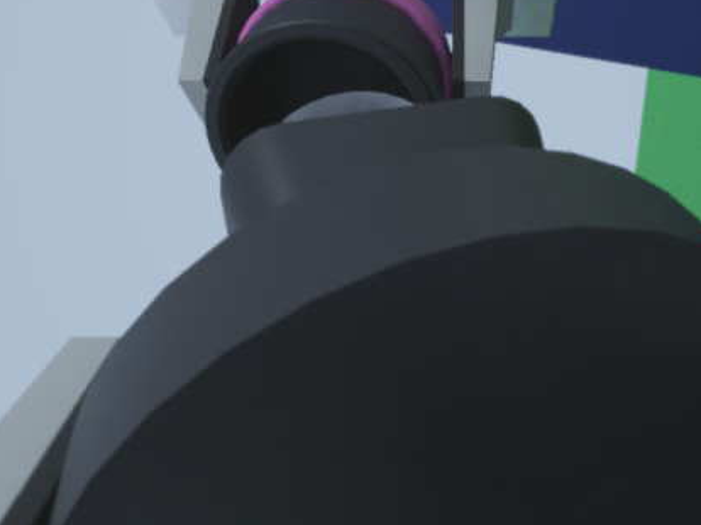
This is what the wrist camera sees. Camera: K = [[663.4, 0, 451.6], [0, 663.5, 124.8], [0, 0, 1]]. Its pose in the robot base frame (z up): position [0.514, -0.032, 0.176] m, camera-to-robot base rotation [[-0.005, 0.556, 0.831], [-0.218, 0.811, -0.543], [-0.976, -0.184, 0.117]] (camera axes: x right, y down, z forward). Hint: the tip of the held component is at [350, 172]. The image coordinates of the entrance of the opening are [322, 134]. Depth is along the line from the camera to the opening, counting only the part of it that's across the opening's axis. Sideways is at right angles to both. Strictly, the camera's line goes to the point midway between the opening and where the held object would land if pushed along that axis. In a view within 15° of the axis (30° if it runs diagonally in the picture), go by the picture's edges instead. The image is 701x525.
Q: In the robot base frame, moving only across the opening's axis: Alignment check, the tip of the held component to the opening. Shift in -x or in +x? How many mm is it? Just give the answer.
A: -x, 2.9 mm
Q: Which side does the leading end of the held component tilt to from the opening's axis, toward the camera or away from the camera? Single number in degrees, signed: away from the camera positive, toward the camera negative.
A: 7.7
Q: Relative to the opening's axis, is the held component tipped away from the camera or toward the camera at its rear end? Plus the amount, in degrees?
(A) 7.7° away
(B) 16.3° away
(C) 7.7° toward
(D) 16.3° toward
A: C
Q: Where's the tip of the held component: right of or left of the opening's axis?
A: right
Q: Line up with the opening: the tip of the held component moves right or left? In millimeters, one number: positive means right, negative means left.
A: -5.9
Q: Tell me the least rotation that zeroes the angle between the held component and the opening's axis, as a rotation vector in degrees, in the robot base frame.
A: [16, 9, -3]
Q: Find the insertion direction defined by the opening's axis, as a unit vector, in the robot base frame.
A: [0.50, -0.85, 0.17]
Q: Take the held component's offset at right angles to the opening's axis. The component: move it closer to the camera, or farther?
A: Closer
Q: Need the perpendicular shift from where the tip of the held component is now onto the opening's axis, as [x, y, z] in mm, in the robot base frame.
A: [-2.9, -0.6, 5.3]
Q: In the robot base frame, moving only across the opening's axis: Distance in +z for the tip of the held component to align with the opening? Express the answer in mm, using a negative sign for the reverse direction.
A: 5.3
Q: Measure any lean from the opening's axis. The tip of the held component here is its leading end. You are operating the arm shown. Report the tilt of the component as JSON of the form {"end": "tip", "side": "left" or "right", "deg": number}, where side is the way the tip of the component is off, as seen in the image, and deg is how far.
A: {"end": "tip", "side": "left", "deg": 16.9}
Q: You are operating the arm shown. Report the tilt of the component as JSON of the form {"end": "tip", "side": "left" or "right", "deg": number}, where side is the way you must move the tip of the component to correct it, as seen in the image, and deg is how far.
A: {"end": "tip", "side": "right", "deg": 16.9}
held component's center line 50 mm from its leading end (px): [446, 447]
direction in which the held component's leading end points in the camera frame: [-0.30, -0.41, 0.86]
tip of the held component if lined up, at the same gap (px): [315, 152]
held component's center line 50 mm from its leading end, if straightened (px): [255, 476]
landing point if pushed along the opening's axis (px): [355, 154]
